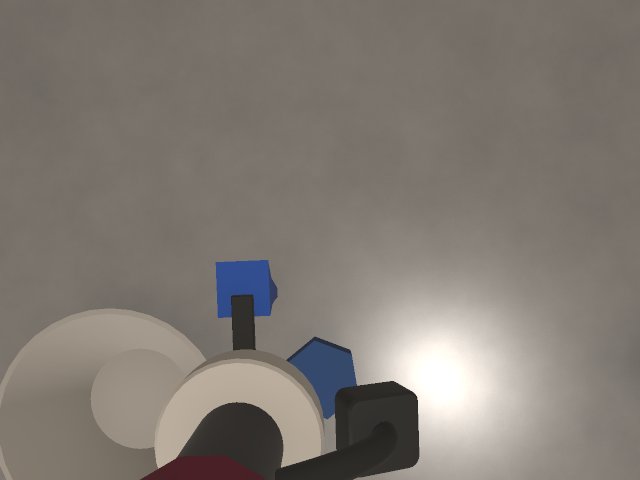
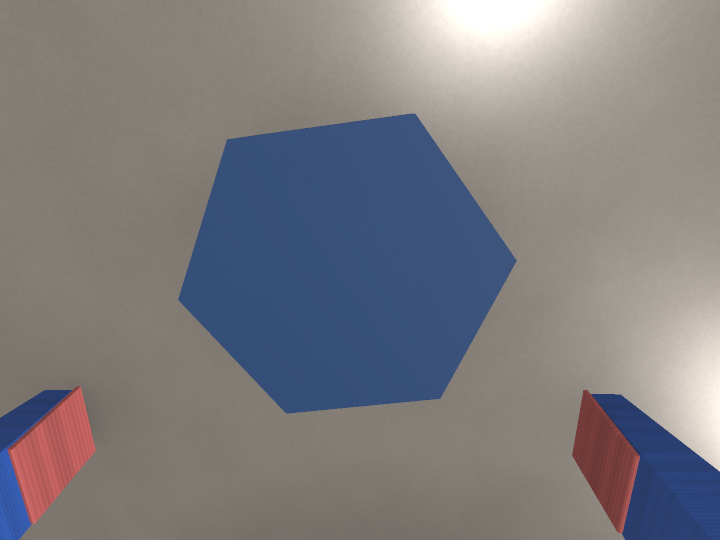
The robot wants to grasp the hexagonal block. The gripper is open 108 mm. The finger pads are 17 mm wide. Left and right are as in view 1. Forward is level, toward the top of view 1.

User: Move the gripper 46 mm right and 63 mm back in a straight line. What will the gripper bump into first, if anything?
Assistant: The hexagonal block
